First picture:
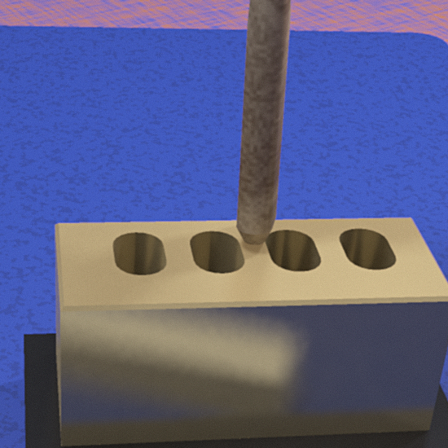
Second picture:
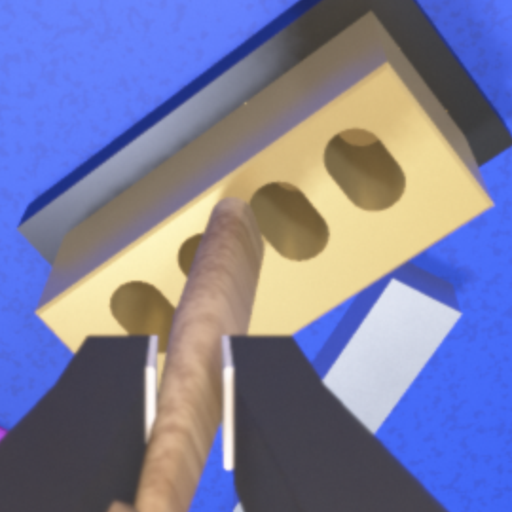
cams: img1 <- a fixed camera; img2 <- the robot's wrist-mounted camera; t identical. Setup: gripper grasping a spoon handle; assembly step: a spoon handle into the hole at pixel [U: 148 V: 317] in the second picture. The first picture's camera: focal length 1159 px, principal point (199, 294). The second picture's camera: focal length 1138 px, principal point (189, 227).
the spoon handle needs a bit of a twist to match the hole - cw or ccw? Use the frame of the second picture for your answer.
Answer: ccw
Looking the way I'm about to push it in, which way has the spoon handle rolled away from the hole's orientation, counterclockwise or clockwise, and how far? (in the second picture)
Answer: Clockwise, 19°.
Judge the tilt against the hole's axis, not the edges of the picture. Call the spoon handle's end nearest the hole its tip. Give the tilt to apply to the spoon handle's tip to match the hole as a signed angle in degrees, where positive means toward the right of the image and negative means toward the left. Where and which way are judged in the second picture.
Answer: -5°
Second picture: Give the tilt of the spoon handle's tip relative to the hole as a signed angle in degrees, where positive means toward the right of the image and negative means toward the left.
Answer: +5°
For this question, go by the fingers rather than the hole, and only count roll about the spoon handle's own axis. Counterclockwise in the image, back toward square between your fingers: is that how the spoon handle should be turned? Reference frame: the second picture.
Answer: No
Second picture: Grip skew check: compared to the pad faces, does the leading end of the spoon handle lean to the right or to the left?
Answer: right
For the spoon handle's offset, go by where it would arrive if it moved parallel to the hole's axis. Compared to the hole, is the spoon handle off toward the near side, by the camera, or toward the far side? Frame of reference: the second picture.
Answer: Toward the near side, 23 mm.
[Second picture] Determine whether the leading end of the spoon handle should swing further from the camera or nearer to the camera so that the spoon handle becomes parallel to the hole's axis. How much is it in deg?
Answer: nearer, 4 deg
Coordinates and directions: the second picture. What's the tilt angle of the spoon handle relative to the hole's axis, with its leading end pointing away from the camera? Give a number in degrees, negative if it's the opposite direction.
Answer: 4
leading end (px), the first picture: (255, 236)
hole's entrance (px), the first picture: (139, 253)
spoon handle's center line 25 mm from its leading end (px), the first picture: (261, 134)
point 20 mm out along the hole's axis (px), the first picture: (142, 174)
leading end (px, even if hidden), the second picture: (239, 225)
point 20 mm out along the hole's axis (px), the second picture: (137, 370)
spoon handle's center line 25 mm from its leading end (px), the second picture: (225, 276)
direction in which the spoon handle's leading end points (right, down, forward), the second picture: [0.14, -0.35, 0.93]
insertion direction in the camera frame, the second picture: [0.07, -0.42, 0.90]
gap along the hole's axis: 1 mm
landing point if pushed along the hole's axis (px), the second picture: (240, 224)
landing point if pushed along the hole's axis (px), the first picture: (255, 238)
